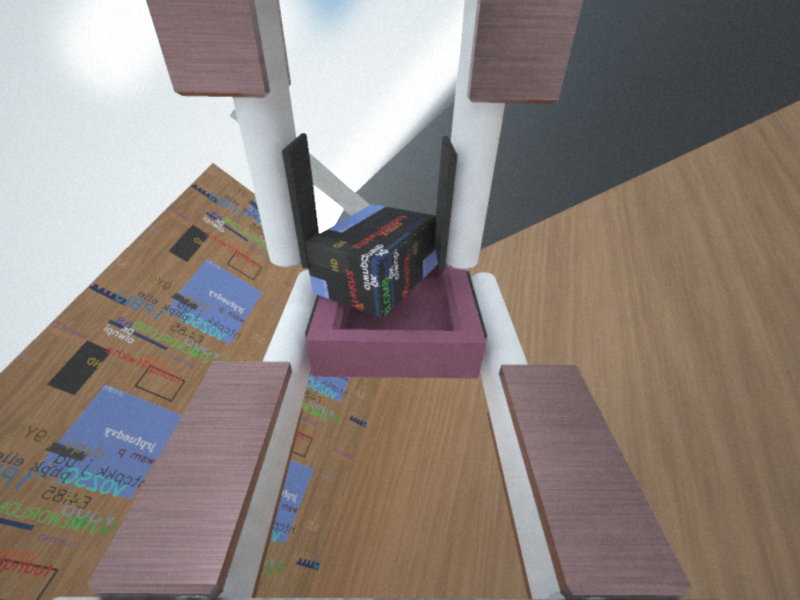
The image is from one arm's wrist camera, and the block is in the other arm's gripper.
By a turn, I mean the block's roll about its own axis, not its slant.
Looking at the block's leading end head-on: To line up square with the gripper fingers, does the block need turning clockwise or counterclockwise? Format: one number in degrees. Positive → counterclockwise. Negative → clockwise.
-31
